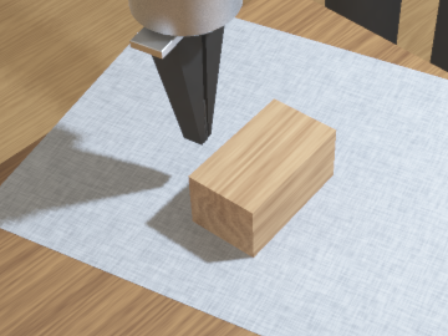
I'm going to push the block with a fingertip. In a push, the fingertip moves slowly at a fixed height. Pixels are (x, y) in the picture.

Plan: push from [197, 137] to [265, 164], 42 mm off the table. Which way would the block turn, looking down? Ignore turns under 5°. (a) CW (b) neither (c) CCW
c
